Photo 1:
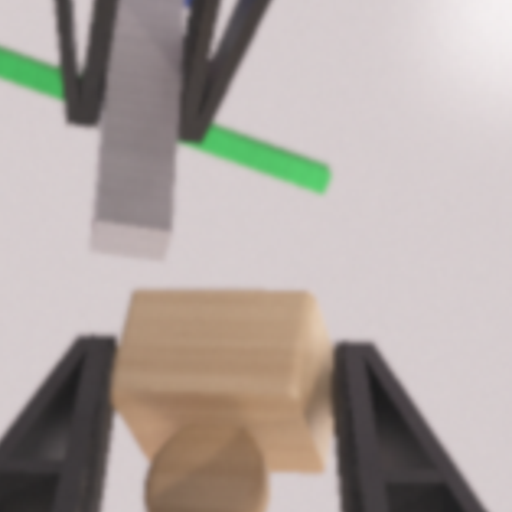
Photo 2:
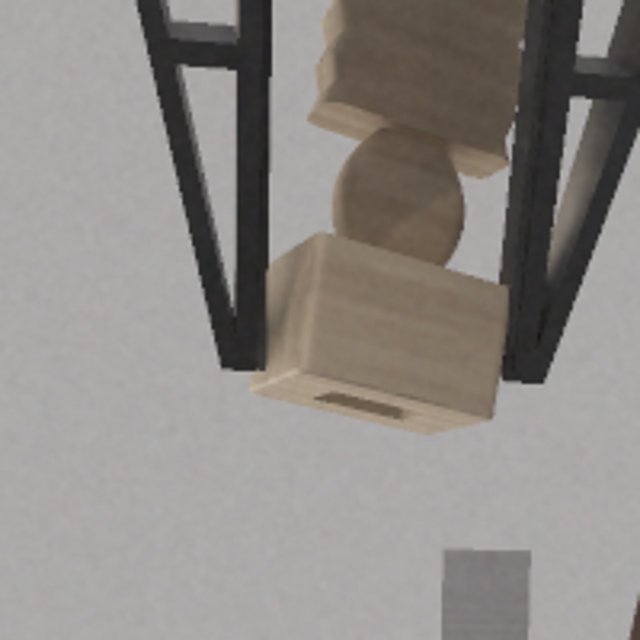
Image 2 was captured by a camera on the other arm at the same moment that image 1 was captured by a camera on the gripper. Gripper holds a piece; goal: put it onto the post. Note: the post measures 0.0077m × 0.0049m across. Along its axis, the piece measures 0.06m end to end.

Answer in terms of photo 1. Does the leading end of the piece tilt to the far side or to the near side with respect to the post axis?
near side

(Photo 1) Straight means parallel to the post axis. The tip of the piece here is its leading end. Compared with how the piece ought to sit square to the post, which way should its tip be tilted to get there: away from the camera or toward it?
Away from the camera

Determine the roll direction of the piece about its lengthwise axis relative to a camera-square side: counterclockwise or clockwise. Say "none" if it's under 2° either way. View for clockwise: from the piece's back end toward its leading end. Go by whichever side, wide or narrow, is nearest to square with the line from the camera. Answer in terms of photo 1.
counterclockwise

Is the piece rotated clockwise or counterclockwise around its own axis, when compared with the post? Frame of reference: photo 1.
counterclockwise

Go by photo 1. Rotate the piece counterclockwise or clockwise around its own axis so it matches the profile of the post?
clockwise

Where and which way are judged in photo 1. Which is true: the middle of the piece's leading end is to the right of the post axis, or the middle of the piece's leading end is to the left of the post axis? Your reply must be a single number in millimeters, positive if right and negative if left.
11

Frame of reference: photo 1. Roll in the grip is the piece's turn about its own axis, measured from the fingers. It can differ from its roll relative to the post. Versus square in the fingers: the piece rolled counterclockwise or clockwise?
counterclockwise

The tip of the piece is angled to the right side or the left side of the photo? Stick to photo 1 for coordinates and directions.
It is angled to the right side.

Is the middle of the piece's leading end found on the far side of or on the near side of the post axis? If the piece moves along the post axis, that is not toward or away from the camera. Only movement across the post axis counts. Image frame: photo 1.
near side
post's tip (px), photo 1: (130, 242)
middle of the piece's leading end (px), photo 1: (238, 331)
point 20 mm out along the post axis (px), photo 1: (118, 413)
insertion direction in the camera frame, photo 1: [0.03, -0.84, 0.54]
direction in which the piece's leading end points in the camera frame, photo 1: [0.18, -0.86, 0.47]
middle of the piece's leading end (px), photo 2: (368, 406)
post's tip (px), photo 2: (486, 549)
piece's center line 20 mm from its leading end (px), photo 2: (404, 169)
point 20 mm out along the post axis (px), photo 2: (492, 317)
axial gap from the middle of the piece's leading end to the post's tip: 12 mm
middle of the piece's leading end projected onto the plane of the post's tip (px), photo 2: (367, 547)
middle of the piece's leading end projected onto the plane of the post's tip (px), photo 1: (240, 231)

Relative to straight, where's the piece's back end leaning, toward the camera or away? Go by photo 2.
It's leaning away from the camera.
